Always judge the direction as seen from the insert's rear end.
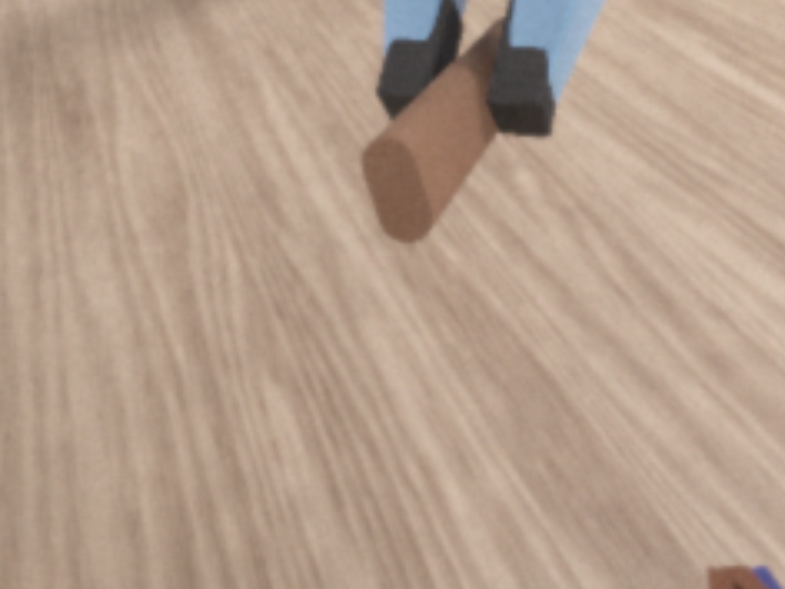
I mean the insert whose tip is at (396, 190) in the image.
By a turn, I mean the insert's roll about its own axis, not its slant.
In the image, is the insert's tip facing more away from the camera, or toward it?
Toward
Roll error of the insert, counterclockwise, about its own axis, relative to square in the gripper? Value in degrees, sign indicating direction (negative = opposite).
-17.6
